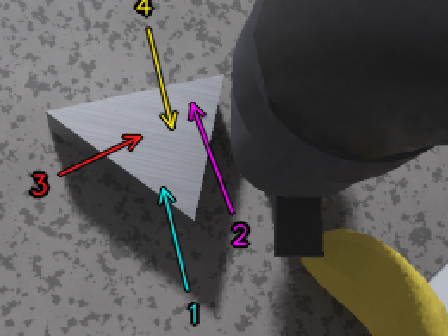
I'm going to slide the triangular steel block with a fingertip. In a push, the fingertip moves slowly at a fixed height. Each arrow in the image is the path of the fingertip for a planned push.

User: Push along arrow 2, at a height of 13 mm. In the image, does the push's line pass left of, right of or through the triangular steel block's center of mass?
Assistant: Right of it

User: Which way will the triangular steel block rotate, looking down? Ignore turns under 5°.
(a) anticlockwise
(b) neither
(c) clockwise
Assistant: a
